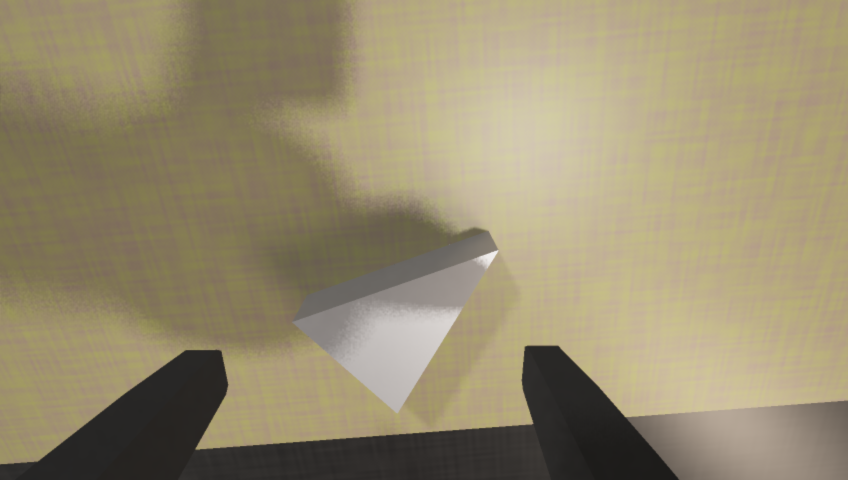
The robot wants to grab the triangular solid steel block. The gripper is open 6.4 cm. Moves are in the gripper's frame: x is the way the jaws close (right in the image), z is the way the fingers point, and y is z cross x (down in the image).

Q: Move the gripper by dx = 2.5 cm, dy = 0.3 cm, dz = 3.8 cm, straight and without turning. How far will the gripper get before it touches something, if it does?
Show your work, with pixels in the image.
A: Path of the gripper's tip: (374, 365) to (470, 295)
Height above the table: 4.7 cm to 0.9 cm
After 3.7 cm, a finger hits the triangular solid steel block at (329, 308).
Answer: About 3.7 cm

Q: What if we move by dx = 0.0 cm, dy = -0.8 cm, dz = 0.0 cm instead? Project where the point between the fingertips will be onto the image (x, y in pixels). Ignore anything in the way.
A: (372, 334)

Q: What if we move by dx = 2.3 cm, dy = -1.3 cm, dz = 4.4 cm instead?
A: (463, 240)
